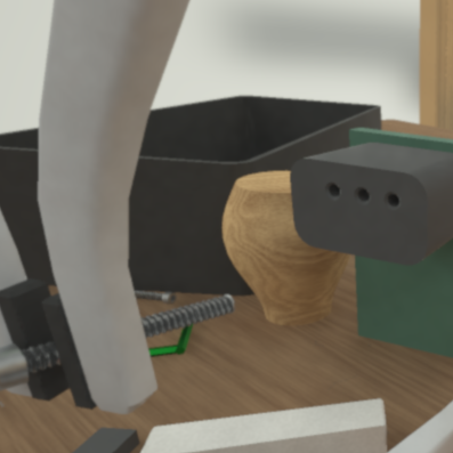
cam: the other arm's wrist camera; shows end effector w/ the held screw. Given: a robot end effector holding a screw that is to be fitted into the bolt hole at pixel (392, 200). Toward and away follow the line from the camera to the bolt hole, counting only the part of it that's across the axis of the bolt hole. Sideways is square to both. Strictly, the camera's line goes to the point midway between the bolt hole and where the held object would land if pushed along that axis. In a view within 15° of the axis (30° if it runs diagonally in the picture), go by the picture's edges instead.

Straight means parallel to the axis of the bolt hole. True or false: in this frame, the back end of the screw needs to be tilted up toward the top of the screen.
False
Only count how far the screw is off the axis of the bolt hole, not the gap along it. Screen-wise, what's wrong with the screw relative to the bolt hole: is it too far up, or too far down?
It's too far down on the screen.
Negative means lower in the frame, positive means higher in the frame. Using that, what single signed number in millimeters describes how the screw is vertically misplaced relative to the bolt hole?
-4.1 mm
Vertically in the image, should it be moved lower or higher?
Higher
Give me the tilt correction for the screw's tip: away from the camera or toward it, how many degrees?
Away from the camera, 11.8°
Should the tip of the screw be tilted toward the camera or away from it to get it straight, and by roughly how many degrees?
Away from the camera, 11.8°
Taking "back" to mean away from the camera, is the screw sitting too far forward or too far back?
too far forward
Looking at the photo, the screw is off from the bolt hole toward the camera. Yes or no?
Yes
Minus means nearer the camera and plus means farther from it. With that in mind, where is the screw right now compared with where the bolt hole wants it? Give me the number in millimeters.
-3.8 mm
